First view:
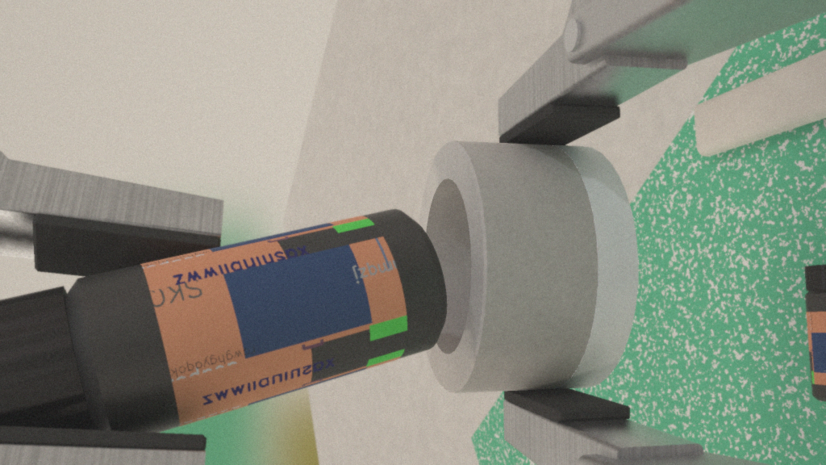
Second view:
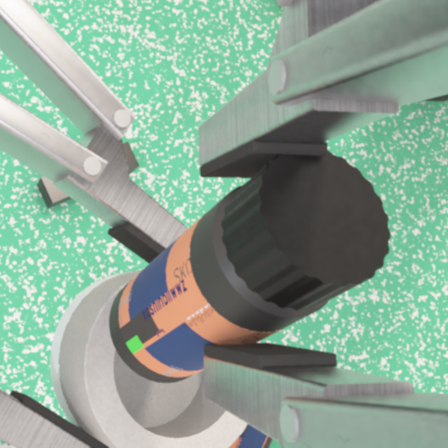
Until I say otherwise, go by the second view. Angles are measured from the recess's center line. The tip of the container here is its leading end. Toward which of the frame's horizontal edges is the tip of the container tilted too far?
Toward the bottom edge
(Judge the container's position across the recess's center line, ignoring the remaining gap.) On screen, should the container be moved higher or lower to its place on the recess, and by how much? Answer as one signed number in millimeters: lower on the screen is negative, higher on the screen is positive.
-7.6 mm
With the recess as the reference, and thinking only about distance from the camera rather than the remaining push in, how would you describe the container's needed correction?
Further from the camera
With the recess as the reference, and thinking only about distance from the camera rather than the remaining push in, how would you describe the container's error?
Closer to the camera than the target
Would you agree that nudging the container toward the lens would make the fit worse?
Yes
